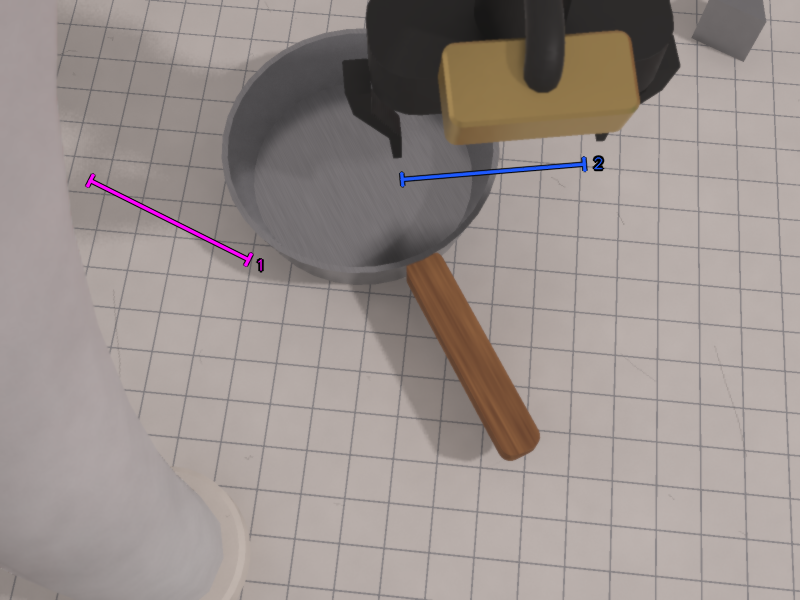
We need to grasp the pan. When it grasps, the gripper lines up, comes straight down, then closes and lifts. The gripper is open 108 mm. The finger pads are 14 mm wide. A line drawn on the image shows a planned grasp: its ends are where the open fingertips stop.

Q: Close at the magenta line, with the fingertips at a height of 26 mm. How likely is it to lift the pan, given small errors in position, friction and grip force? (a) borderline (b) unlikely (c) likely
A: b
